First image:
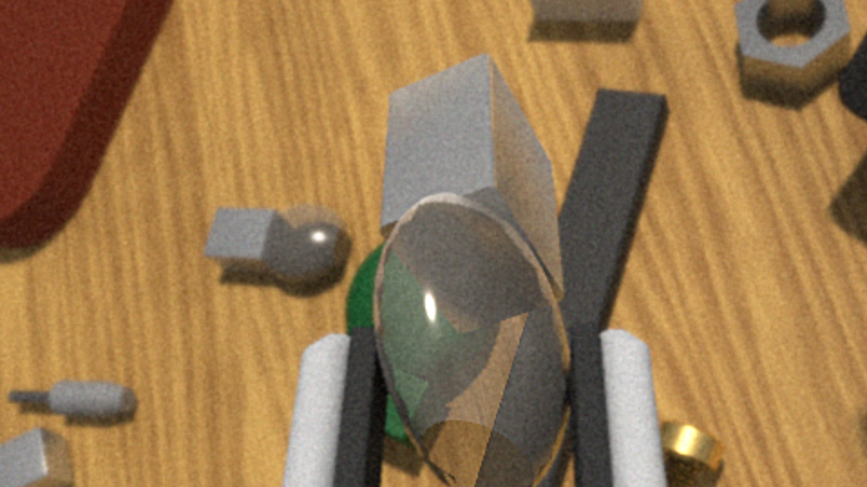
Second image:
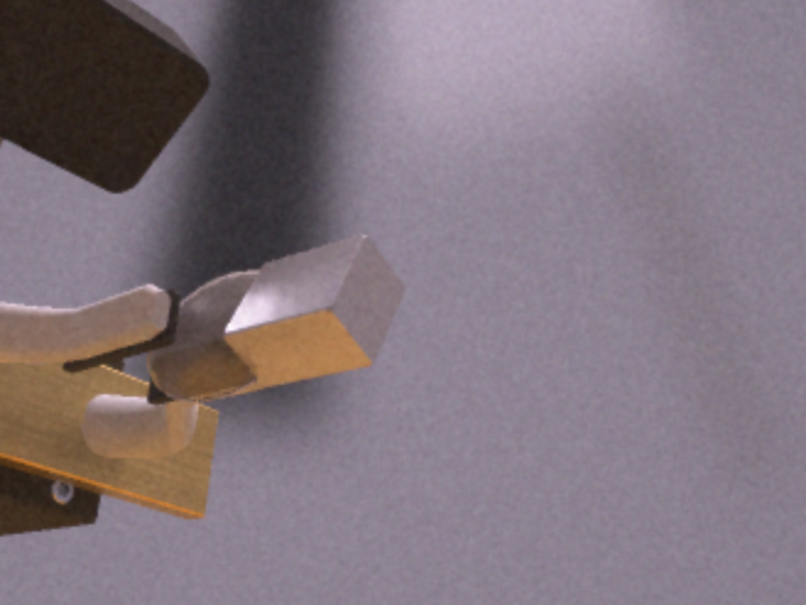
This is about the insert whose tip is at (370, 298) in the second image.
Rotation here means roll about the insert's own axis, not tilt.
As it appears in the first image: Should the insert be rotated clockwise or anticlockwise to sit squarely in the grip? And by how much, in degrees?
Clockwise, 23.9°

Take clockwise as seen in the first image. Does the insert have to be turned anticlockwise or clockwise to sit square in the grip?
Clockwise

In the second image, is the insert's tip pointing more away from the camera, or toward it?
Toward

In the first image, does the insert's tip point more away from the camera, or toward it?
Away

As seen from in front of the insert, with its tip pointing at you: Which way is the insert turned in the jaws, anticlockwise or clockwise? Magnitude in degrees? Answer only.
Clockwise, 23.9°
